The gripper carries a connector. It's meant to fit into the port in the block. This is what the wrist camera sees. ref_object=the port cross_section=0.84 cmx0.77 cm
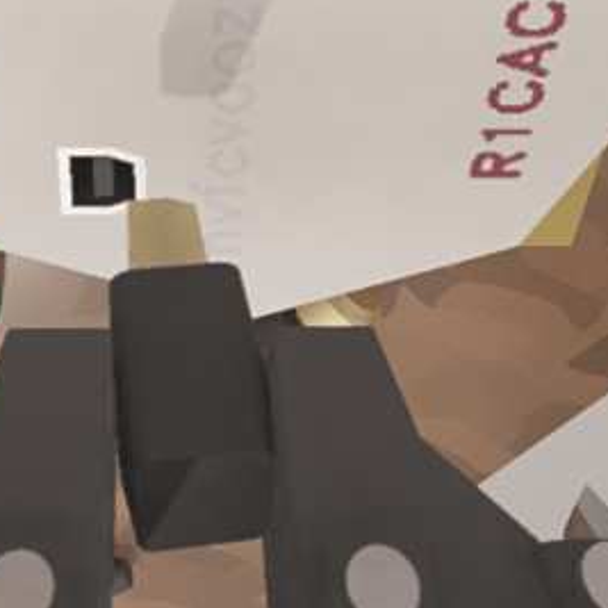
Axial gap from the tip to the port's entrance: 10 mm
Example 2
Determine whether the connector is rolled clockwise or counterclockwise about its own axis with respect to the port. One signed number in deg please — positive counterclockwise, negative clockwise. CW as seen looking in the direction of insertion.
0.0
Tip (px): [160, 226]
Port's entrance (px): [102, 181]
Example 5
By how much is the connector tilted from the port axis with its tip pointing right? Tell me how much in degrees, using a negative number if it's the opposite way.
-5.9
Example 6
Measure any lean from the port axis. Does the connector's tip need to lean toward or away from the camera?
It needs to lean toward the camera.
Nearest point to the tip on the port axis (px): [98, 249]
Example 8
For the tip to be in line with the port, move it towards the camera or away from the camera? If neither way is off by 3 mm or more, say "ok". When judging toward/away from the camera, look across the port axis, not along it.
Away
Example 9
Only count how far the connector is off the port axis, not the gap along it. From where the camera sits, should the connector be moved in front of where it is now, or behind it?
behind
